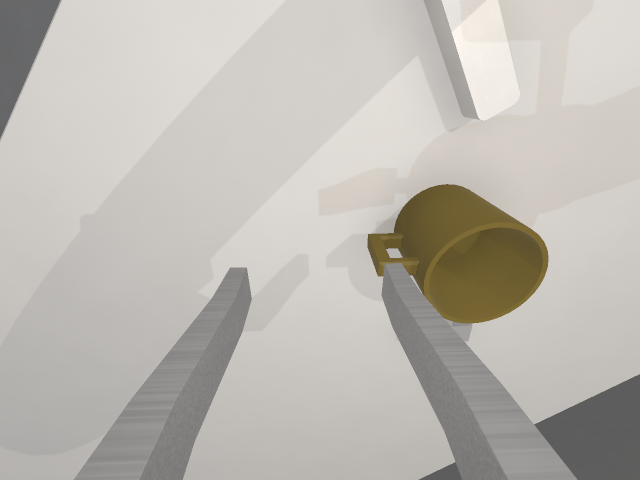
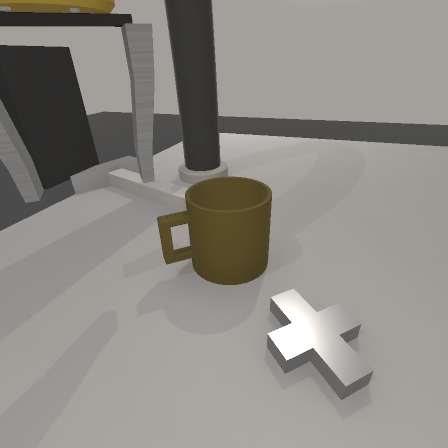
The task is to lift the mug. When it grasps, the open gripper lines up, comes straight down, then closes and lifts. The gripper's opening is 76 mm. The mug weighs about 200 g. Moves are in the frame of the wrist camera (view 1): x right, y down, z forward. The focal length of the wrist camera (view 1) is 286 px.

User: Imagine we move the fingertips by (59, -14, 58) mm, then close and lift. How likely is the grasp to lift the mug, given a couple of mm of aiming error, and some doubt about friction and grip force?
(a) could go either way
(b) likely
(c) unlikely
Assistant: b

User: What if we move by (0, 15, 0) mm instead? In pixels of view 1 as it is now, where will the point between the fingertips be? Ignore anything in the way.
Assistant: (316, 308)

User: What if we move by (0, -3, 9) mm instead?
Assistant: (316, 274)
